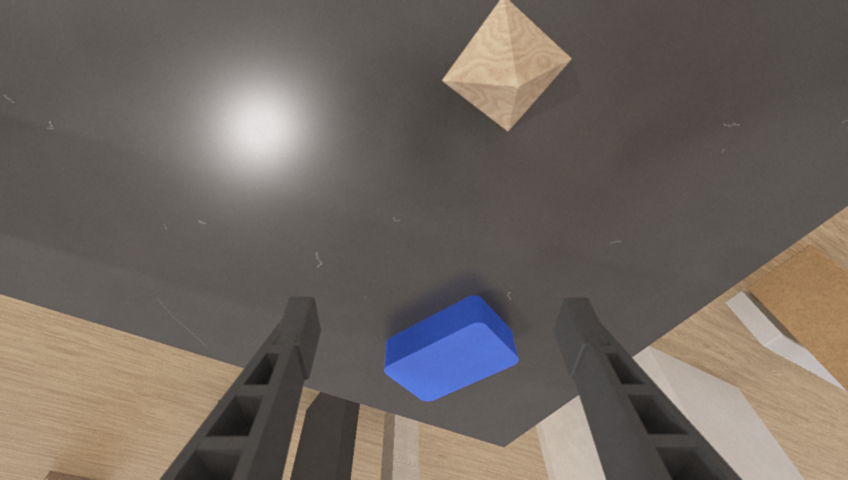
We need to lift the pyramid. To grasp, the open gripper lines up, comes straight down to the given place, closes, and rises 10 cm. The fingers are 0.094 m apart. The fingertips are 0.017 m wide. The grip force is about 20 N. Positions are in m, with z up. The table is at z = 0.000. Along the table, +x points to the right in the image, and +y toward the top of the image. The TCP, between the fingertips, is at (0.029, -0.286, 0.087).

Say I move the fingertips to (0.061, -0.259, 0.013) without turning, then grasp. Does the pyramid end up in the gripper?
No.

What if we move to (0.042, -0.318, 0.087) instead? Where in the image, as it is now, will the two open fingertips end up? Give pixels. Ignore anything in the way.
(359, 365) and (572, 364)

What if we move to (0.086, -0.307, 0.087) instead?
(459, 347) and (678, 347)

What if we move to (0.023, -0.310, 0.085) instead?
(313, 349) and (529, 349)

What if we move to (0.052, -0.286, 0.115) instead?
(371, 375) and (648, 375)
